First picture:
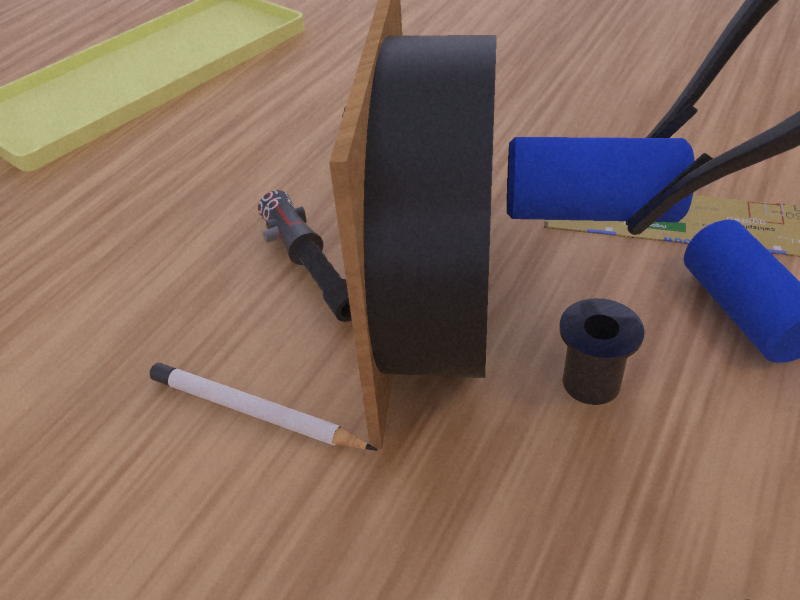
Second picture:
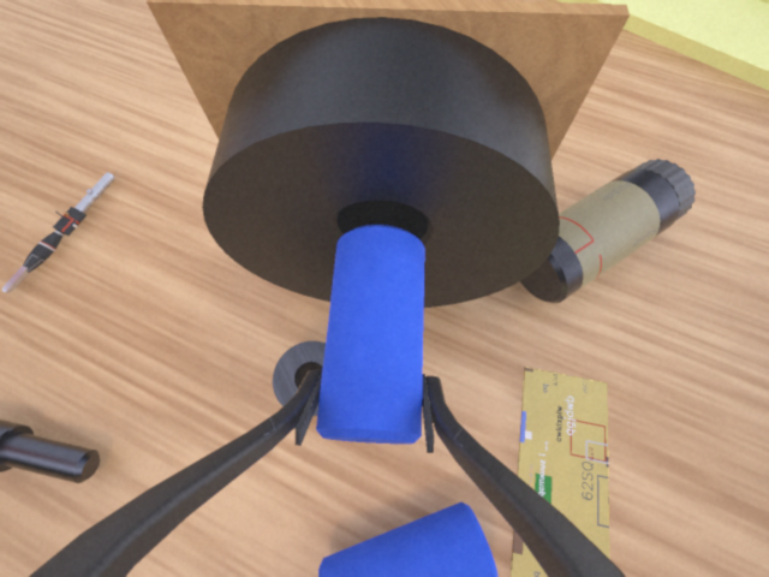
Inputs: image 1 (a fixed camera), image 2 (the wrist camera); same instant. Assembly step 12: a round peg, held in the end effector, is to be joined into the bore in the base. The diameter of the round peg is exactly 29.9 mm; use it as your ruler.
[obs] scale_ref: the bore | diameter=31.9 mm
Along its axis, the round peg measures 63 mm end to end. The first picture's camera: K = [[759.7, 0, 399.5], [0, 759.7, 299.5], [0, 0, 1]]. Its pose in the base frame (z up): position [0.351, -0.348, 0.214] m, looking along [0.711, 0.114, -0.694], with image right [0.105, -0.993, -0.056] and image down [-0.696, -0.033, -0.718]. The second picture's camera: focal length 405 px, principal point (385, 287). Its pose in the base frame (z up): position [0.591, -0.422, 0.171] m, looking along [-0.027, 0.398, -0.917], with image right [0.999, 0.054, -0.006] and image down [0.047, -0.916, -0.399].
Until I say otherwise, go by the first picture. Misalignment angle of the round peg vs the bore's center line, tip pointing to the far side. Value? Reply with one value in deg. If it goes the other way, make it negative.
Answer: 0
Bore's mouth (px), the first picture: (491, 177)
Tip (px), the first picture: (507, 178)
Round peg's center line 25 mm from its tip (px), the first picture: (577, 179)
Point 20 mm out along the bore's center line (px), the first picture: (546, 178)
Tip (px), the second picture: (381, 245)
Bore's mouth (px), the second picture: (382, 230)
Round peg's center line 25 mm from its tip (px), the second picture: (376, 313)
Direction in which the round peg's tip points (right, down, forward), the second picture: [0.05, -0.92, 0.40]
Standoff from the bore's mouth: 5.9 mm
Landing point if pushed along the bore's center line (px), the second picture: (382, 230)
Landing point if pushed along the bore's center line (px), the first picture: (491, 177)
